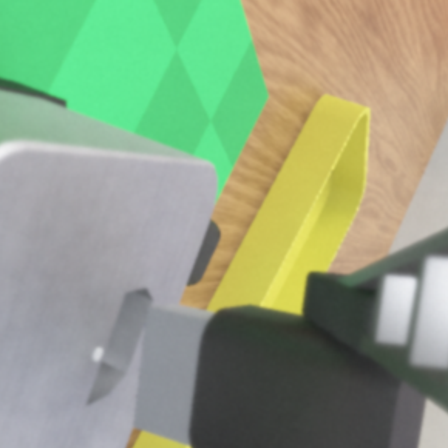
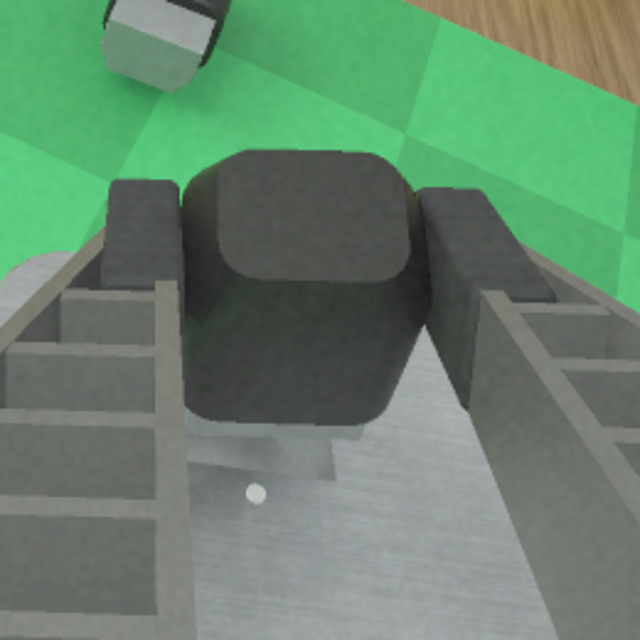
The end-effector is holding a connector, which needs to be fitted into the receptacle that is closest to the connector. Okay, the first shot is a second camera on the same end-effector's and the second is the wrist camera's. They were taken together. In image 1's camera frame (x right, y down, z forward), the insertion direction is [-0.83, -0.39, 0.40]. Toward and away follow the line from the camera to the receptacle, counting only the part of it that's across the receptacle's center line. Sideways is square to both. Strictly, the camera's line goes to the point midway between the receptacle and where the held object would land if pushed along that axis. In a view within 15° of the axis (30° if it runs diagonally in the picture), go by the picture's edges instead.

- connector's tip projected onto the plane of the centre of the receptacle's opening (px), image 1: x=123, y=343
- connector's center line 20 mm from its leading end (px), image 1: x=287, y=396
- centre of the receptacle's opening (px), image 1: x=123, y=343
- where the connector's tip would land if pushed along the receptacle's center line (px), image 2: x=250, y=418

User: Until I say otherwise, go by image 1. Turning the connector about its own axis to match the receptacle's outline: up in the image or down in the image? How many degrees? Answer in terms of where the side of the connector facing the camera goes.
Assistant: 0.0 degrees

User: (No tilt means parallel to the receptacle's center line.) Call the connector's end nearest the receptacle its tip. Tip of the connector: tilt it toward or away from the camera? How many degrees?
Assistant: Toward, 15.2°

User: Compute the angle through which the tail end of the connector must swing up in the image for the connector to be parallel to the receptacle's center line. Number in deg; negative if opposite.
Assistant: -9.8
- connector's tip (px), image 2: x=270, y=385
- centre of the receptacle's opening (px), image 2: x=250, y=419
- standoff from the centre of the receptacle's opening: 6.6 mm
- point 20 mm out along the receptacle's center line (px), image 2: x=316, y=311
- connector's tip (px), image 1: x=161, y=362
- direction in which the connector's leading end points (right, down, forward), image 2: [0.00, 0.55, 0.83]
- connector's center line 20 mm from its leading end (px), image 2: x=291, y=299
